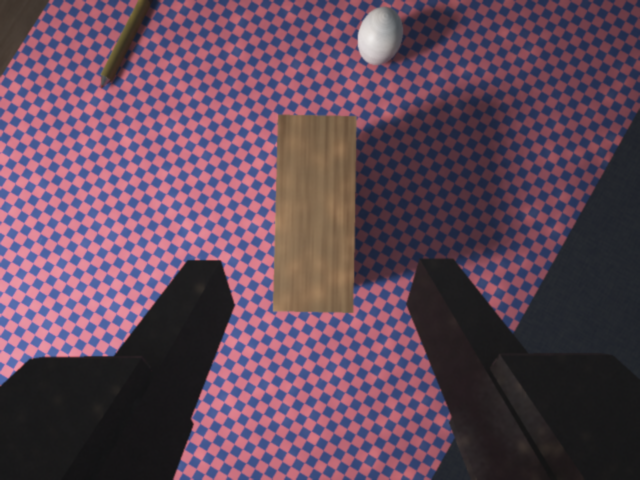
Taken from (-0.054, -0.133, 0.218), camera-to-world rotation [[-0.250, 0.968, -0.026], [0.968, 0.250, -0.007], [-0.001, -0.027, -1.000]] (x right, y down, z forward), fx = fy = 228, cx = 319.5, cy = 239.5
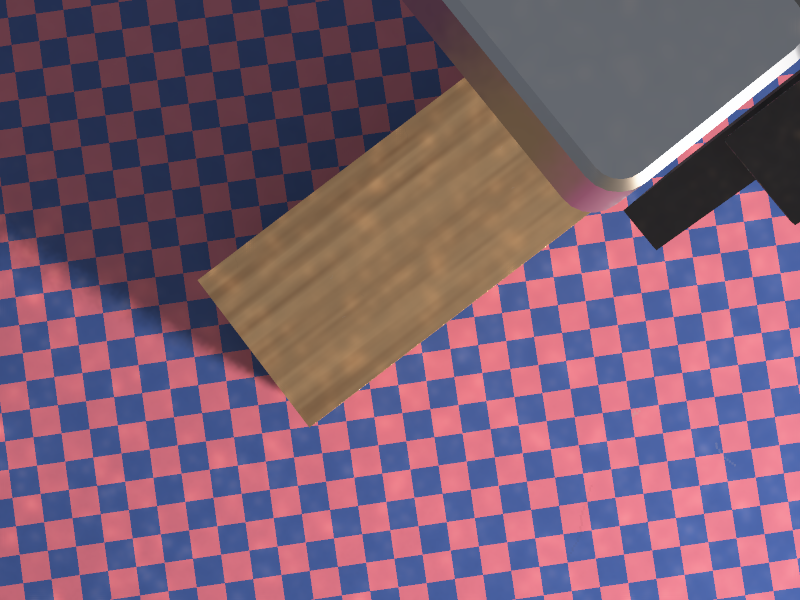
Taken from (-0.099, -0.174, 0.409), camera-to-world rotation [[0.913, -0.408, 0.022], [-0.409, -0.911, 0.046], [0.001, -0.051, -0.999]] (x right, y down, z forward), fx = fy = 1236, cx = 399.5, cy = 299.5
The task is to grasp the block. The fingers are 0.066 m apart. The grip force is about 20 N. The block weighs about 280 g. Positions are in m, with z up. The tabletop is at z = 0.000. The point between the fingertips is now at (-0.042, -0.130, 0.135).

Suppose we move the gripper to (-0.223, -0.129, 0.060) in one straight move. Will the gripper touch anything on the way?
No

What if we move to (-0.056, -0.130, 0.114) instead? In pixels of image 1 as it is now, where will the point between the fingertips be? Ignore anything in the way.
(328, 244)

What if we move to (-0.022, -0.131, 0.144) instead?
(300, 343)

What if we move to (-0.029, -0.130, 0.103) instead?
(314, 295)

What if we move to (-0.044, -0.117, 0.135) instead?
(354, 285)

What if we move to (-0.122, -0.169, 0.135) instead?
(272, 46)

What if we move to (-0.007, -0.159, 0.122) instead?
(230, 340)

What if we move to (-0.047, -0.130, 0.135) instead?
(324, 266)

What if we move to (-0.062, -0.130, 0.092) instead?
(329, 233)
